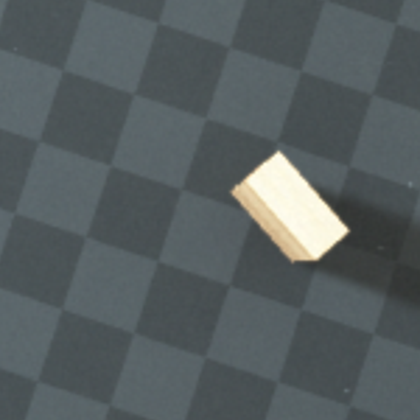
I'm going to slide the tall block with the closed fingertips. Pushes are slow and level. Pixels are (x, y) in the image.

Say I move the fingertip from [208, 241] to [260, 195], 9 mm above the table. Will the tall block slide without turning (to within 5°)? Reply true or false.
false
